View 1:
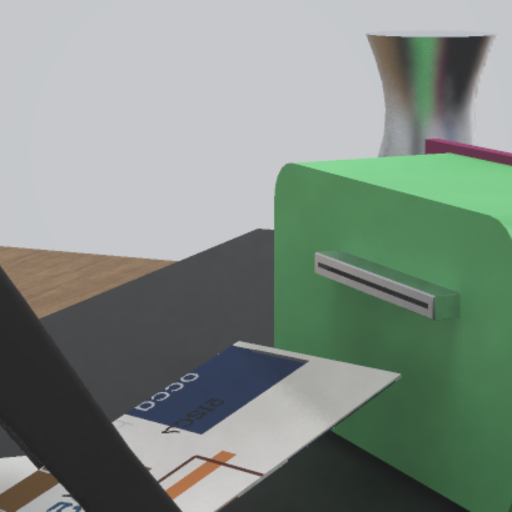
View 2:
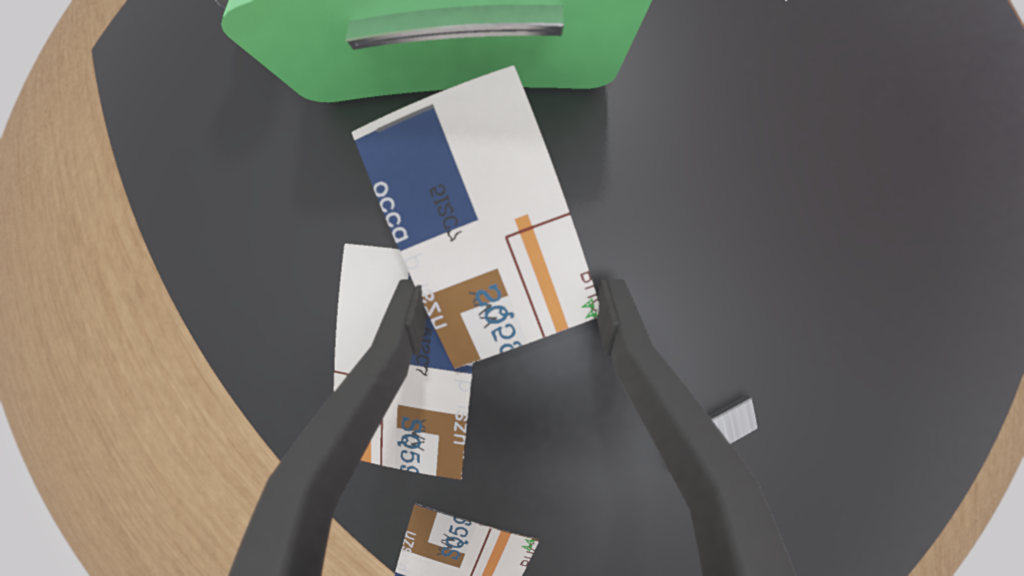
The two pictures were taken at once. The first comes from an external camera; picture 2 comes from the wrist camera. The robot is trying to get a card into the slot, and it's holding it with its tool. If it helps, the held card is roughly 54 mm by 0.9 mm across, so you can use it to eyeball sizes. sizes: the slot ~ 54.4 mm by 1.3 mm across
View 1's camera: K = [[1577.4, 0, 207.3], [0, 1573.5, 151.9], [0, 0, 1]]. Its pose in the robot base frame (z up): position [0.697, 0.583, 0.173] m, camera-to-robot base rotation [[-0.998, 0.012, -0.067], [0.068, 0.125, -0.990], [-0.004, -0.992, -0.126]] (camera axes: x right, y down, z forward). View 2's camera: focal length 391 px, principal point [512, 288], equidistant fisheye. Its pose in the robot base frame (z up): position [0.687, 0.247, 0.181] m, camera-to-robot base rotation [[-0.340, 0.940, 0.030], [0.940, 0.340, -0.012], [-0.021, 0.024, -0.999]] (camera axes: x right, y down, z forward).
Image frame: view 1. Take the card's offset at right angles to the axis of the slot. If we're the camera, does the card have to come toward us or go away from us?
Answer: toward us
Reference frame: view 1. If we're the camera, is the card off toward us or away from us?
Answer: away from us
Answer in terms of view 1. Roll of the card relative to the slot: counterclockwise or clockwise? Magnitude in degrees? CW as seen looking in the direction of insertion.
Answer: 1.2 degrees clockwise
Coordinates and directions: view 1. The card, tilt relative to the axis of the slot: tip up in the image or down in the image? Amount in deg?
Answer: 20.5 degrees up
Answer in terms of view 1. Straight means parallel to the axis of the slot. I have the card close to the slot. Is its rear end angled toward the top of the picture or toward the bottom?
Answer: Bottom
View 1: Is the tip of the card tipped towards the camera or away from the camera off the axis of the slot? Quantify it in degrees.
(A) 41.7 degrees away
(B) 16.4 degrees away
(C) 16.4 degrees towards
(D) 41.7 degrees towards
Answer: B
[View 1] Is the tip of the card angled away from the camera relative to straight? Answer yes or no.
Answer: yes
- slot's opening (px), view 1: [369, 284]
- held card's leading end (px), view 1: [316, 357]
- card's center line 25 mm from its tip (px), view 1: [250, 403]
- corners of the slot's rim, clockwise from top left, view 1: [319, 262], [426, 303], [425, 308], [319, 267]
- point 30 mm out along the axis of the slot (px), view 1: [258, 295]
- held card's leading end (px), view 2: [430, 96]
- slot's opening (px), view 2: [451, 32]
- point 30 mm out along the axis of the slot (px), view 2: [445, 132]
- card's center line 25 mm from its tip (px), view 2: [459, 169]
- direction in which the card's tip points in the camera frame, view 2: [-0.35, -0.89, -0.28]
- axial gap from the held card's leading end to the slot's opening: 9.6 mm
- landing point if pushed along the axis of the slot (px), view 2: [432, 70]
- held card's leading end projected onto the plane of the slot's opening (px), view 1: [351, 353]
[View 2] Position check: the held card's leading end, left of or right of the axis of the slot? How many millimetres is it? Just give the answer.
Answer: 4.5 mm left
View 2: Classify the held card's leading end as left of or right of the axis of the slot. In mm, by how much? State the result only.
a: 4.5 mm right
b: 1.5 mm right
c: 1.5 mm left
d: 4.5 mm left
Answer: d
